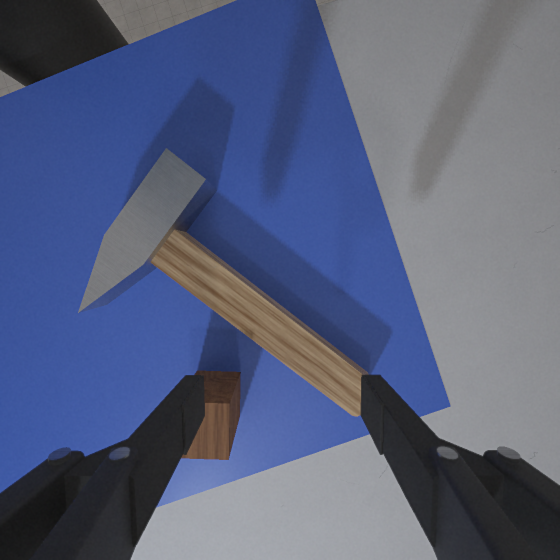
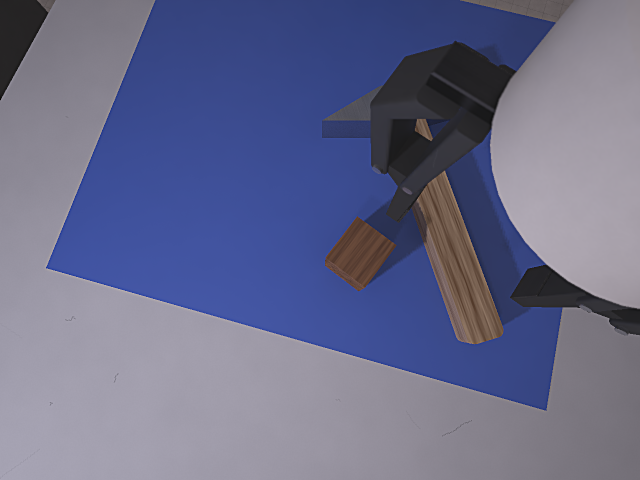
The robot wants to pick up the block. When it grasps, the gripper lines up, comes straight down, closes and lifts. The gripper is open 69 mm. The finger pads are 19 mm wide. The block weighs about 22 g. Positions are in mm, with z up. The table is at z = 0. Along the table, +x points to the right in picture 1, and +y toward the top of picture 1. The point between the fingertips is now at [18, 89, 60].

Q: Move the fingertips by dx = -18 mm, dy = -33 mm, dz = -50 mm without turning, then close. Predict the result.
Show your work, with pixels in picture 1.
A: Open fingertips: [199, 406] and [308, 406]
Their height above the table: 10 mm
Way in: a finger hits the block at [183, 452].
Answer: A finger hits the block on the way in.

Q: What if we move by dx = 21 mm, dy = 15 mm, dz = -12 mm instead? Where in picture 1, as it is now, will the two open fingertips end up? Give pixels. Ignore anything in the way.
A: [254, 353] and [398, 353]

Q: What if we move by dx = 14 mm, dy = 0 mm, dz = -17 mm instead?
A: [242, 378] and [379, 378]
